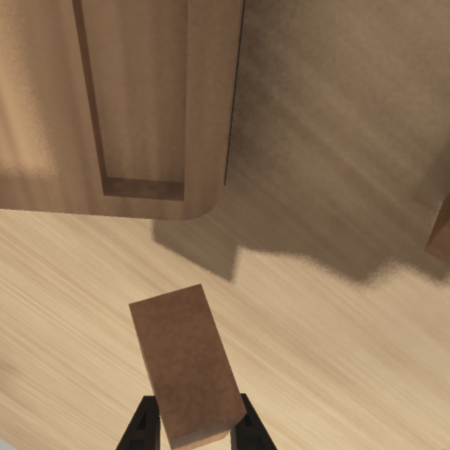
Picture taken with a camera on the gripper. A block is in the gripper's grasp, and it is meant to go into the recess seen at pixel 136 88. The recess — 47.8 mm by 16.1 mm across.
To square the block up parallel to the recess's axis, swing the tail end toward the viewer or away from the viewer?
toward
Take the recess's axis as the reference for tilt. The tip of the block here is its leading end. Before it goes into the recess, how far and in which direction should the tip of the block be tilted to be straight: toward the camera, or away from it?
11.7° away from the camera
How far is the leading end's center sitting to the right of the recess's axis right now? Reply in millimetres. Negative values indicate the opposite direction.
11
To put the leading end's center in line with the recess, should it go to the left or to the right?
left
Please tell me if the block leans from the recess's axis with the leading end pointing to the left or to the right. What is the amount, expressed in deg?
left, 22.4 deg
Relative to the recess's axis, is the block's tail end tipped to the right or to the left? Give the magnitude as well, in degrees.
right, 22.4 deg
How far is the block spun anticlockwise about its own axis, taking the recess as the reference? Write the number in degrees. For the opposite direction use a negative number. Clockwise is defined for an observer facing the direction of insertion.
2.0
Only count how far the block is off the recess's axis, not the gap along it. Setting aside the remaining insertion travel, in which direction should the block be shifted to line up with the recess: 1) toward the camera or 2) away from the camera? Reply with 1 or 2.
1
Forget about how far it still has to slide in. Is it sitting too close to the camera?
No
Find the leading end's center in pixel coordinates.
(167, 330)
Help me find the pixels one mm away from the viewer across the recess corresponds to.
5.6
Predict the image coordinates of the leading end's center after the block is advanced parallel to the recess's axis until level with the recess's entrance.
(172, 274)
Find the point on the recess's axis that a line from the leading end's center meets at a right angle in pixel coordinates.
(124, 155)
